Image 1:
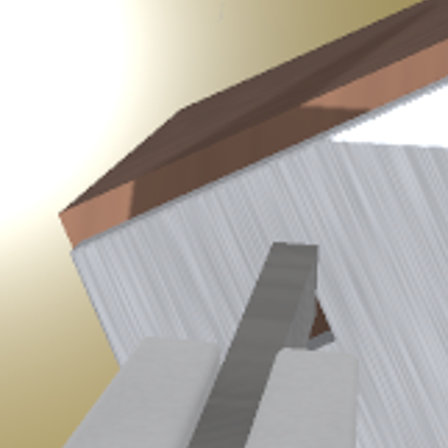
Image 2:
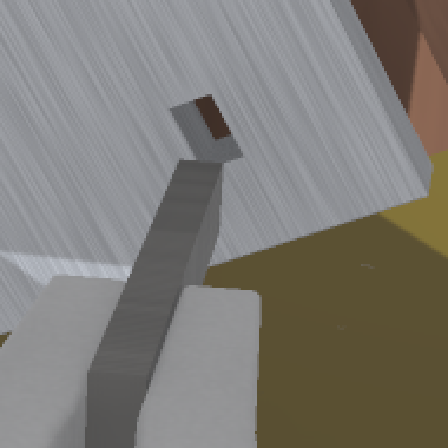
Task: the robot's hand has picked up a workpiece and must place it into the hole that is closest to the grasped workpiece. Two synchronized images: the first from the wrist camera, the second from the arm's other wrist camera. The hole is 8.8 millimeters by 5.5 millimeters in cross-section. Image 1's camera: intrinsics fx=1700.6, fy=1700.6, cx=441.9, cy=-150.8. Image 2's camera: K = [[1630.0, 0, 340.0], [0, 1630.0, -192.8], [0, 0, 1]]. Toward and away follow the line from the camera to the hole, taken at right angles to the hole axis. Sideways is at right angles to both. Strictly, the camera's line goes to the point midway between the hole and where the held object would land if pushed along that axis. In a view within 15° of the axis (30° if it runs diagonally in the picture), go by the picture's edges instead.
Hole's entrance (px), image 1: (297, 314)
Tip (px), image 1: (294, 279)
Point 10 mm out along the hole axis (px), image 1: (292, 336)
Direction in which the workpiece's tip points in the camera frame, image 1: [0.06, -0.15, 0.99]
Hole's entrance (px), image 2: (206, 132)
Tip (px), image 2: (199, 195)
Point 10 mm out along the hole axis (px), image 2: (186, 180)
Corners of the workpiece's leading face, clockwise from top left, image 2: (179, 159), (223, 162), (219, 231), (176, 228)
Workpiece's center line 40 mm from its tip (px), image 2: (135, 367)
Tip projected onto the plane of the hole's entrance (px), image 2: (209, 170)
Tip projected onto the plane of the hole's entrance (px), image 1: (297, 269)
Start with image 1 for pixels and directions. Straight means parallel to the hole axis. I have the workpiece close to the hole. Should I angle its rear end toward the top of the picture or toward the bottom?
Top
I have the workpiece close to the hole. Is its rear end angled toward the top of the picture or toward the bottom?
Bottom
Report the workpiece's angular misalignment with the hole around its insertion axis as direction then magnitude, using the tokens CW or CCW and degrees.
CW 27.6
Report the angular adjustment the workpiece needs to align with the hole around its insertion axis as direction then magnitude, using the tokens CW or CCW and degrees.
CCW 27.6
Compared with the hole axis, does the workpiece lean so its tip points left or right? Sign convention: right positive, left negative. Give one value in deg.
4.9
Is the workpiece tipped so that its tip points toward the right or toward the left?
Its tip points toward the right.
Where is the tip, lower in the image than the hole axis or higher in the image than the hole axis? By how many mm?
Higher, 5.0 mm
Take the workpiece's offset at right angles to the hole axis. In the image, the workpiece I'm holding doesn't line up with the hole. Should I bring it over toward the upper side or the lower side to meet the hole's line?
lower
